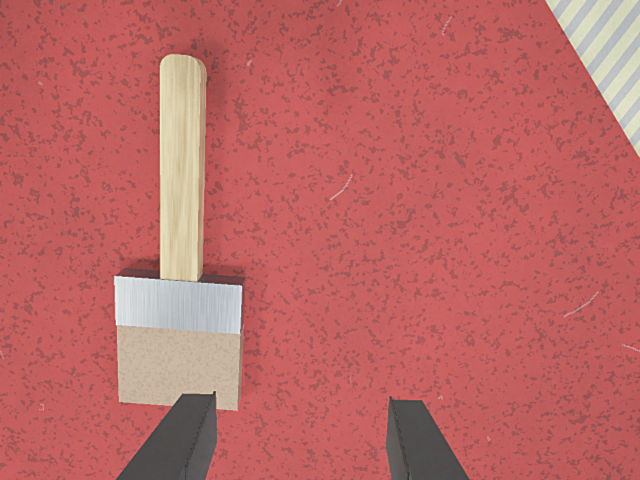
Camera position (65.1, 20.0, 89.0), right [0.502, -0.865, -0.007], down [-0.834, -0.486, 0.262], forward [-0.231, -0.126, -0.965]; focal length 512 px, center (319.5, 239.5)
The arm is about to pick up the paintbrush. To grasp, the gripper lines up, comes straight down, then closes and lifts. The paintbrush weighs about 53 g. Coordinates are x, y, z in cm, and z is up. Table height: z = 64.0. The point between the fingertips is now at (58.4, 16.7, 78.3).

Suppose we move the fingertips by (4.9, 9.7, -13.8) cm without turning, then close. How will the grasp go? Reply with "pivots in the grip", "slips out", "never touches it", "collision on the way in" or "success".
success

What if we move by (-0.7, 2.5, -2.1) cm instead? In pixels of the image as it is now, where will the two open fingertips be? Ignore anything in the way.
(141, 351) and (288, 355)

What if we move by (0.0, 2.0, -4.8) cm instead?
(191, 301) and (317, 305)

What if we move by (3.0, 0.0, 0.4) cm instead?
(275, 324) and (461, 329)

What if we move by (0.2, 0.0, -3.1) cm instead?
(240, 349) and (377, 353)

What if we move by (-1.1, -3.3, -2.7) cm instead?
(315, 438) and (450, 442)

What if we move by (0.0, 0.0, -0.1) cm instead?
(218, 413) and (386, 418)

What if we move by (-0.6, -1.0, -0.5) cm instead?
(244, 438) and (404, 442)

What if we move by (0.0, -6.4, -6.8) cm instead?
(400, 384) and (507, 387)
